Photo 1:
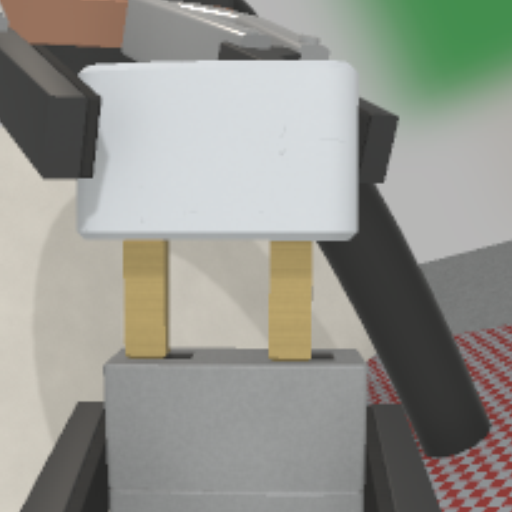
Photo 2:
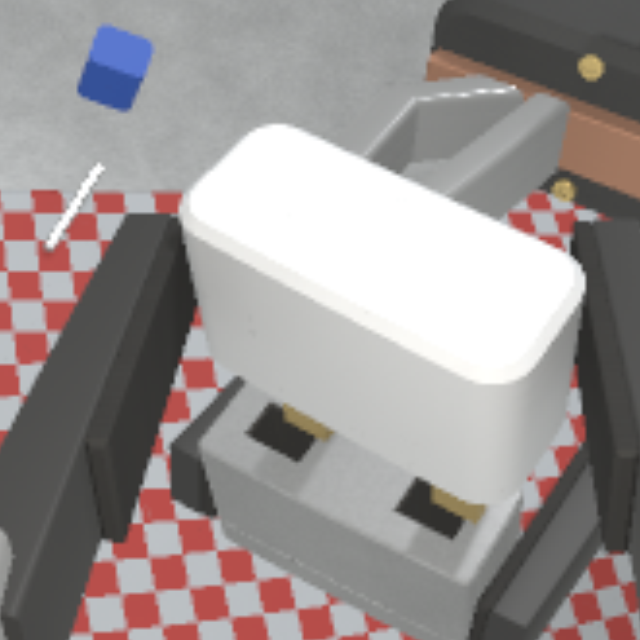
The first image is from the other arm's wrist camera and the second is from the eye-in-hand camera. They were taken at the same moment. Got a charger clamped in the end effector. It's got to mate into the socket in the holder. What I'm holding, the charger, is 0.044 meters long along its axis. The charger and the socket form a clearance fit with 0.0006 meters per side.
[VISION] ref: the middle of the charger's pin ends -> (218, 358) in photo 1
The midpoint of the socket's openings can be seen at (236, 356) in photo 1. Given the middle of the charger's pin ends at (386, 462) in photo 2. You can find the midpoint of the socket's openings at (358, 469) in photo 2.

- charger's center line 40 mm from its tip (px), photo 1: (218, 94)
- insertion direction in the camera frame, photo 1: [-0.01, 0.99, 0.14]
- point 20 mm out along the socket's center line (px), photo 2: (350, 380)
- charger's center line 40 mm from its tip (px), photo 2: (376, 260)
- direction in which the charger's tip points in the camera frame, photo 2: [-0.02, 0.74, 0.67]
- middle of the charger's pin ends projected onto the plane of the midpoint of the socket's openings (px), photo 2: (386, 462)
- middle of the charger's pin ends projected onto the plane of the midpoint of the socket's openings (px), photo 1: (218, 359)
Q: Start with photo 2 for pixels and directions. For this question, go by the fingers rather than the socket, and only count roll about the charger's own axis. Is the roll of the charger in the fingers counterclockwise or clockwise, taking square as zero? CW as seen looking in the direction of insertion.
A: clockwise
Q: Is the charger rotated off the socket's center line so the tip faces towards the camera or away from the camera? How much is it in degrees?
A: 0 deg
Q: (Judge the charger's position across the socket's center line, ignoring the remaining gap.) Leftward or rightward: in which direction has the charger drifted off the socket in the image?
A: Rightward
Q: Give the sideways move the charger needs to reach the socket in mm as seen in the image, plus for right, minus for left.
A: -3.7 mm
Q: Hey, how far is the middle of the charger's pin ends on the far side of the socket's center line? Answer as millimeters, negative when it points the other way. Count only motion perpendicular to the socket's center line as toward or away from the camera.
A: 0.7
